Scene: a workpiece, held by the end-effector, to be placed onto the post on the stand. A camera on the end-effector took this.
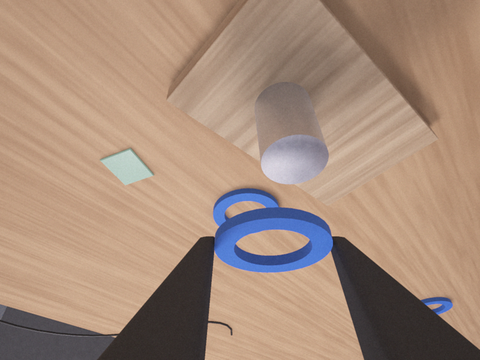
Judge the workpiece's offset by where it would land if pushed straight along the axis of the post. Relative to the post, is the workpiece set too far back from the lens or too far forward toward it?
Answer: Too far back from the lens, 19.1 mm.

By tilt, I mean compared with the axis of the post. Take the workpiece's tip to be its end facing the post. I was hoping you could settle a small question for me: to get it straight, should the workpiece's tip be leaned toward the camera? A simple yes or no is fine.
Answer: No

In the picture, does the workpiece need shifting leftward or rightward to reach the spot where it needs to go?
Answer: It needs shifting rightward.

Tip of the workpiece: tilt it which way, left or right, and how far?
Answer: 3° to the left

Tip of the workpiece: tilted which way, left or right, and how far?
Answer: 3° to the right
